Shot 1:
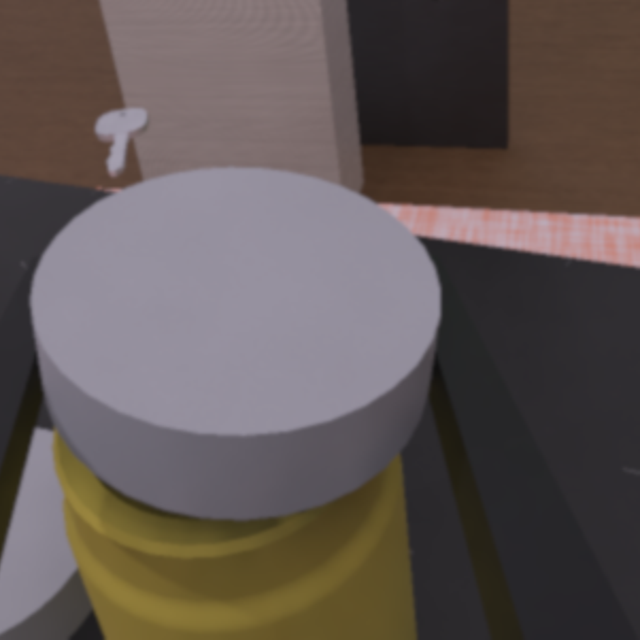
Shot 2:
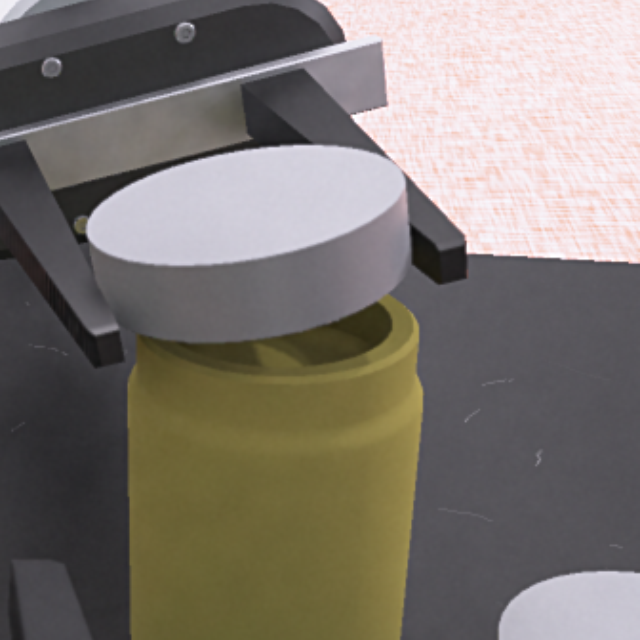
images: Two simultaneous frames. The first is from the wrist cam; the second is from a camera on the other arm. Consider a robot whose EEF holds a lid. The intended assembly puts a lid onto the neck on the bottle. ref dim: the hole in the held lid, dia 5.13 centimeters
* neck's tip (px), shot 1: [215, 398]
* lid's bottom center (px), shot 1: [235, 350]
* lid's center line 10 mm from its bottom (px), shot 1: [235, 297]
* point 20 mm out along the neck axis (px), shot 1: [191, 295]
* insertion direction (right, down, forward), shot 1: [0.15, 0.87, 0.46]
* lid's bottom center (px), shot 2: [249, 274]
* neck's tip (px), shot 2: [273, 318]
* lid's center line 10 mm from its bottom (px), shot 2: [242, 223]
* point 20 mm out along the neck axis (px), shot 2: [277, 216]
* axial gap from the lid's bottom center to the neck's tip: 9.3 mm
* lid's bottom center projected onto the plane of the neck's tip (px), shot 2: [248, 320]
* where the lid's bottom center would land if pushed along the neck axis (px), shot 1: [245, 396]
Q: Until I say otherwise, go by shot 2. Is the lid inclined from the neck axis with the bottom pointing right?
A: yes
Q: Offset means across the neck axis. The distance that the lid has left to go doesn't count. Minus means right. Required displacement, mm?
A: -4.5 mm
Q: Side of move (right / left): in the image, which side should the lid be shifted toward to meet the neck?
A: Right
